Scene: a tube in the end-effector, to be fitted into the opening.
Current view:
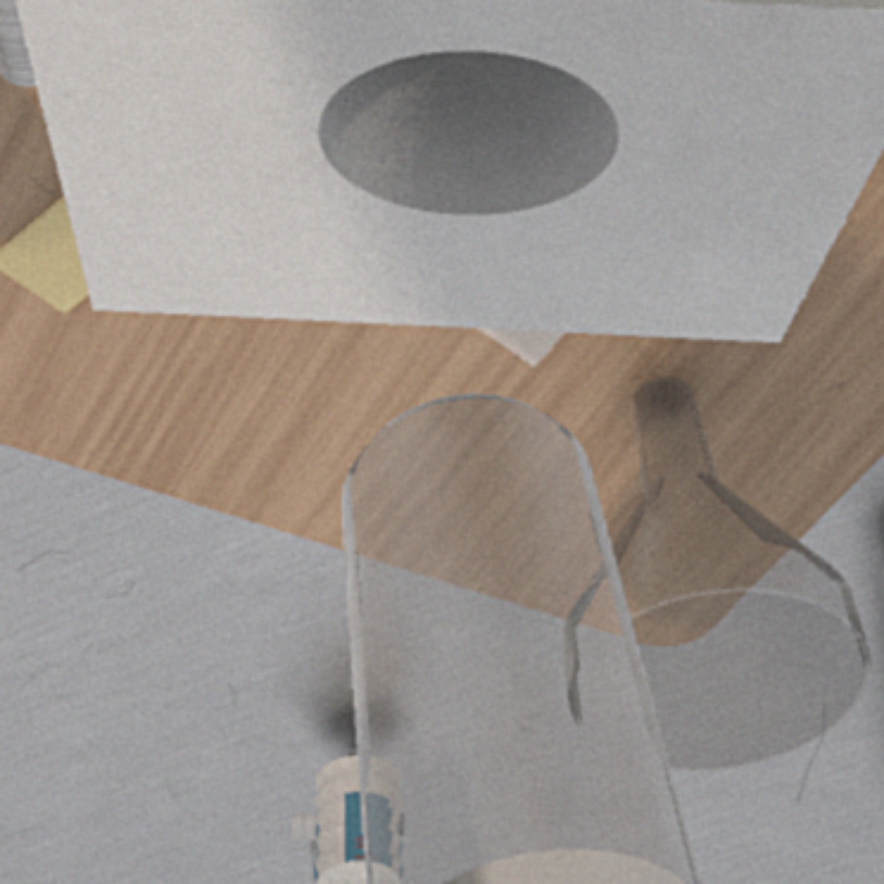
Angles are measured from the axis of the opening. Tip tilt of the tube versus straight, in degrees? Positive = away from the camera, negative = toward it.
+28.0°
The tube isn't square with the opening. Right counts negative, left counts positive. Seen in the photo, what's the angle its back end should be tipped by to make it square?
6.9°
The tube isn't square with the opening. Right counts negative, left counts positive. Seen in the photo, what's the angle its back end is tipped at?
-6.9°
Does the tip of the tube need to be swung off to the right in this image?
Yes.
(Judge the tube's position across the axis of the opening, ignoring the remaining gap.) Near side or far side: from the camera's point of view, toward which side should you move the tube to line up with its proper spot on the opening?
Near side
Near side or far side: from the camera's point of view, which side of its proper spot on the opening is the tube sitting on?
Far side
